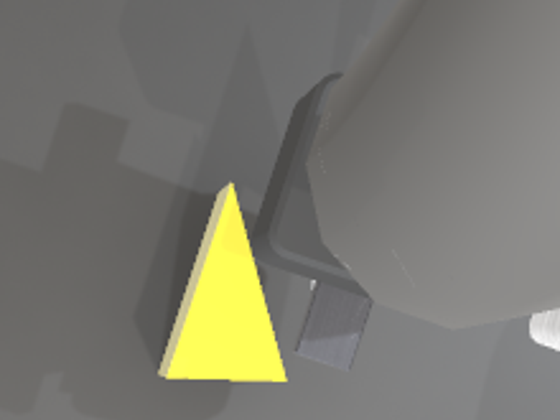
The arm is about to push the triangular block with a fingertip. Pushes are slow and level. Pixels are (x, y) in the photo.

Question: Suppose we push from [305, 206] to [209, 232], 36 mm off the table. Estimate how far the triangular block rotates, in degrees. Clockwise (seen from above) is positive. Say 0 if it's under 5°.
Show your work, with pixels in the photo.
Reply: In the photo, it goes mostly left.
The center of mass is at [221, 314]. Projected to the push's height, it's at [226, 313].
The push's line passes above the center of mass.
Pushing left, above the center of mass, turns it counterclockwise.
Answer: -28
